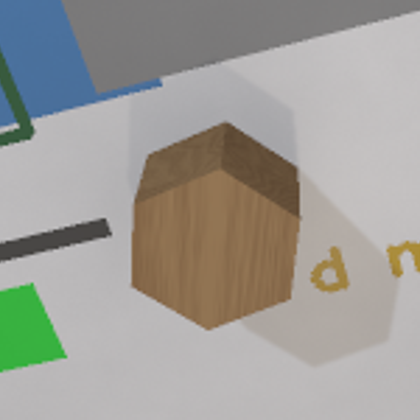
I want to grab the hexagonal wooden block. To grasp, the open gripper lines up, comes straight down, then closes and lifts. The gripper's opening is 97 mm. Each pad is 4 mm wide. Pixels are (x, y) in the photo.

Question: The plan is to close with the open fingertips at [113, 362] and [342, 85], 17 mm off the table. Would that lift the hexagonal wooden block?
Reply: Yes.
